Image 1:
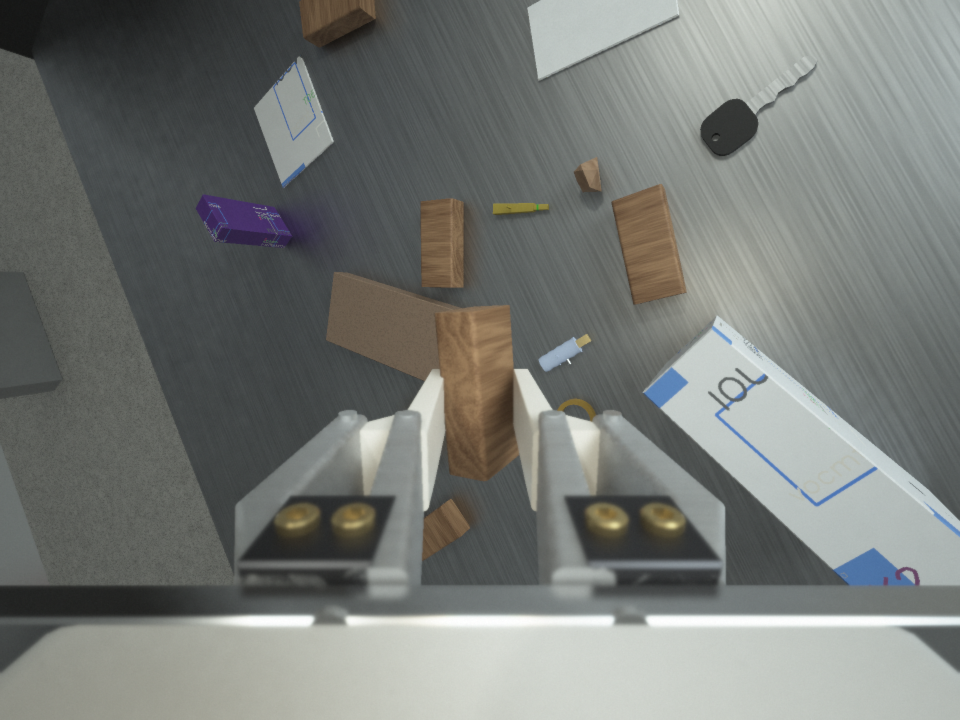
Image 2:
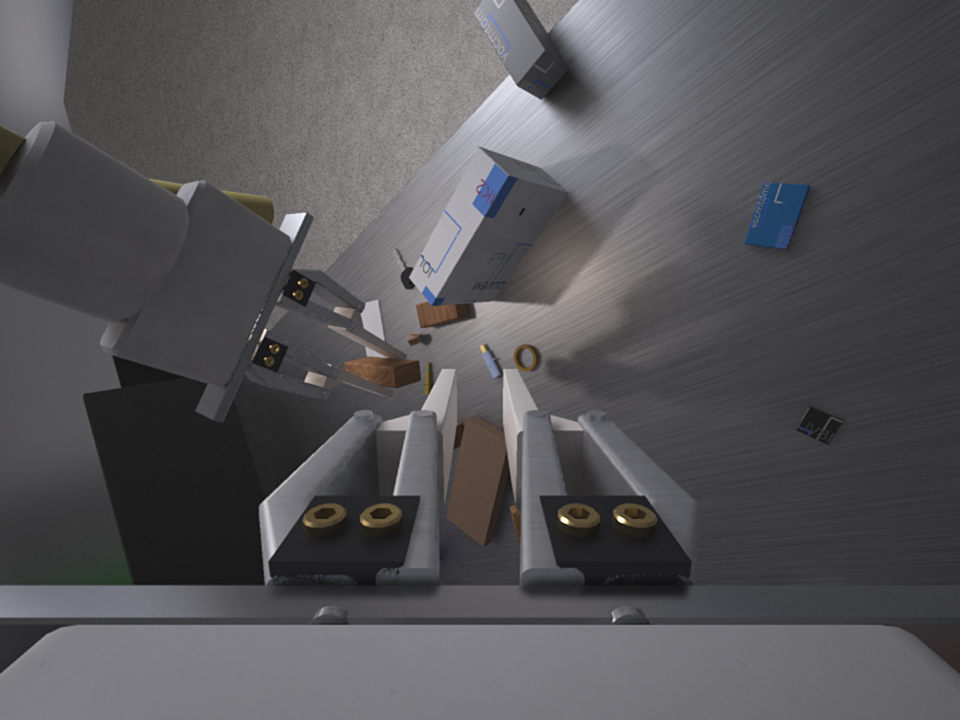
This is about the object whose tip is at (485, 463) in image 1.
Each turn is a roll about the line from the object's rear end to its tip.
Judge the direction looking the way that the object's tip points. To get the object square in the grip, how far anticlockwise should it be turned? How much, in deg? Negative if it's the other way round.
31.5
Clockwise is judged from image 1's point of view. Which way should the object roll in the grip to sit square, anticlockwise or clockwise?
Anticlockwise
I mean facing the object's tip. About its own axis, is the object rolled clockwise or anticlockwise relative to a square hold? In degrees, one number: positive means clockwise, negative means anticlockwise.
-31.5
